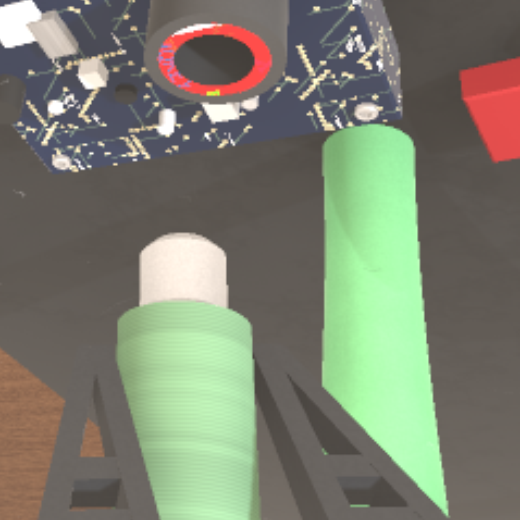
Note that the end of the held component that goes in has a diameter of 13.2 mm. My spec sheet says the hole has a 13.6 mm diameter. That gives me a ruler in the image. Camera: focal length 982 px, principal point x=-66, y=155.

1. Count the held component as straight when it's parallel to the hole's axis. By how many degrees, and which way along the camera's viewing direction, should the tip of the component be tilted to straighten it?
3° away from the camera
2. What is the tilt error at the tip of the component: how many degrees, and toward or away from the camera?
3° toward the camera
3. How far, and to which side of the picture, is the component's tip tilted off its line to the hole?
5° to the left
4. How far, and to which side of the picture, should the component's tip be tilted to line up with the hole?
5° to the right
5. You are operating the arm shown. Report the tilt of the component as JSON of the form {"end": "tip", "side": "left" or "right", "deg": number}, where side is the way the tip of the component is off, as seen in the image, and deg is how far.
{"end": "tip", "side": "left", "deg": 5}
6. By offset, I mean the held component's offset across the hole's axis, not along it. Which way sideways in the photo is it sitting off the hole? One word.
left
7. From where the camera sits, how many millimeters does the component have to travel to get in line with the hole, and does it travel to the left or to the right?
2.5 mm, to the right
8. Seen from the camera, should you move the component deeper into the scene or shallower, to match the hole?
Shallower
